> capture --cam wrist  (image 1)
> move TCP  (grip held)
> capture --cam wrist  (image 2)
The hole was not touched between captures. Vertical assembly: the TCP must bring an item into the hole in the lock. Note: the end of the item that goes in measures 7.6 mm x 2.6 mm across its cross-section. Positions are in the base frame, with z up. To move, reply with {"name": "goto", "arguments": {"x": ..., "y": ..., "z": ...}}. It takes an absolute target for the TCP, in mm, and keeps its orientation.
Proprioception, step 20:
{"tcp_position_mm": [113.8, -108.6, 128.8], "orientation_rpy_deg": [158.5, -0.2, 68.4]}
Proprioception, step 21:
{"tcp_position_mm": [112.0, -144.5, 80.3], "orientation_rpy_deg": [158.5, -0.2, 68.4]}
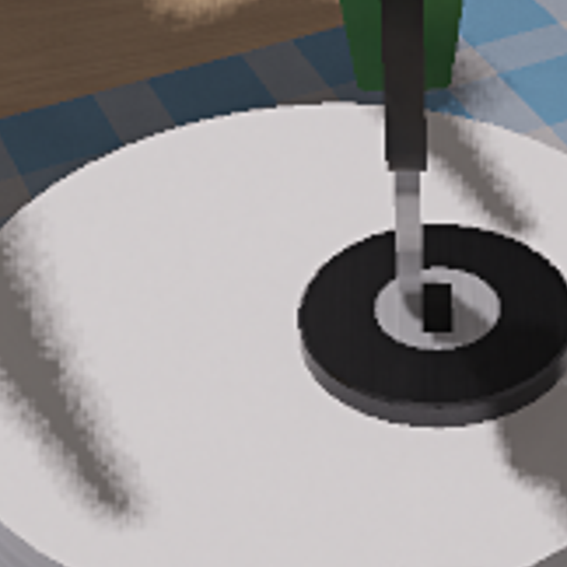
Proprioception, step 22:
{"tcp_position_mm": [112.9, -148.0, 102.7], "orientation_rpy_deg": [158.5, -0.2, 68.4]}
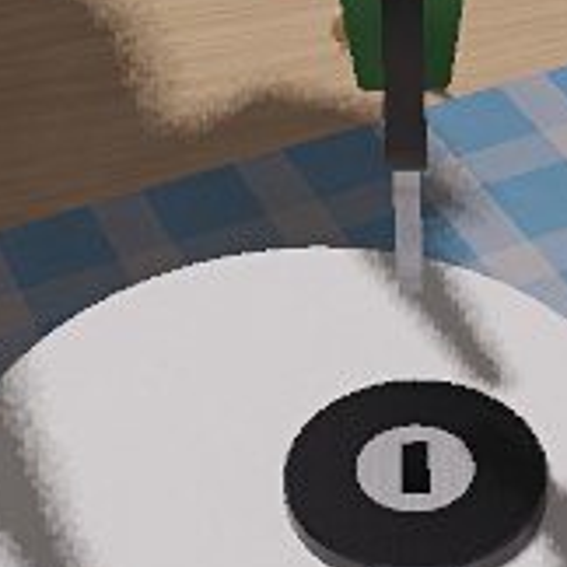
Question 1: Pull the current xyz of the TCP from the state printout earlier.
[112.9, -148.0, 102.7]
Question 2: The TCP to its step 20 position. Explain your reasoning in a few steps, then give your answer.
Now at [112.9, -148.0, 102.7]
Move by [0.9, 39.4, 26.1]
x: 112.9 + 0.9 = 113.8
y: -148.0 + 39.4 = -108.6
z: 102.7 + 26.1 = 128.8
Final answer: {"name": "goto", "arguments": {"x": 113.8, "y": -108.6, "z": 128.8}}
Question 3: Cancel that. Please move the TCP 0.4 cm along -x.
{"name": "goto", "arguments": {"x": 108.9, "y": -148.0, "z": 102.7}}
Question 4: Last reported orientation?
[158.5, -0.2, 68.4]
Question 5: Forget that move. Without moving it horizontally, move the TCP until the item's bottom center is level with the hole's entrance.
{"name": "goto", "arguments": {"x": 112.9, "y": -148.0, "z": 78.6}}
